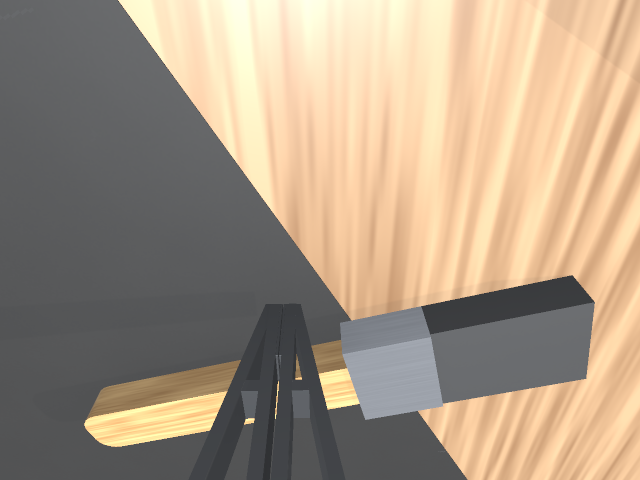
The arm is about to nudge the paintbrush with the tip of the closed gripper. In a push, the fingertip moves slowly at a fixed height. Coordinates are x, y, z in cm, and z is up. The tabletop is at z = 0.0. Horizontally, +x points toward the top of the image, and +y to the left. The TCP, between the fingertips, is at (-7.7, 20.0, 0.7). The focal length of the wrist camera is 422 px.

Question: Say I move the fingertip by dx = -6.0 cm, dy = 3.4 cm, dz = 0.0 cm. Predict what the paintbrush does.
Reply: It slides, and turns counterclockwise by about 20° (seen from above).

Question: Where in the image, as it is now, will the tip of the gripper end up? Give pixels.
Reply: (199, 437)

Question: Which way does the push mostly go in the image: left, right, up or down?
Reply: down

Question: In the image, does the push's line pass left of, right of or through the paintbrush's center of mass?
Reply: Left of it

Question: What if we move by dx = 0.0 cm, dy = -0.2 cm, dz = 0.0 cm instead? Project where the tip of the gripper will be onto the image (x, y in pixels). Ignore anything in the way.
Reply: (292, 316)
